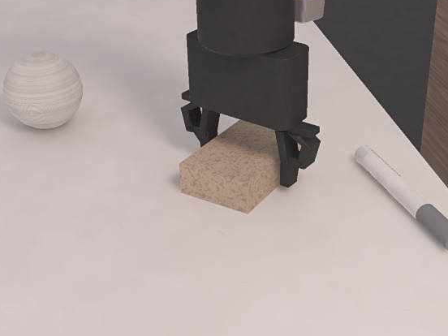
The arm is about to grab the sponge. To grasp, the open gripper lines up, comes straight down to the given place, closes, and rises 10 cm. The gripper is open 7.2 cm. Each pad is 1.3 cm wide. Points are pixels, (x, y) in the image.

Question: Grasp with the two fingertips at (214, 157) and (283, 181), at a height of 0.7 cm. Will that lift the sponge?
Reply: Yes.
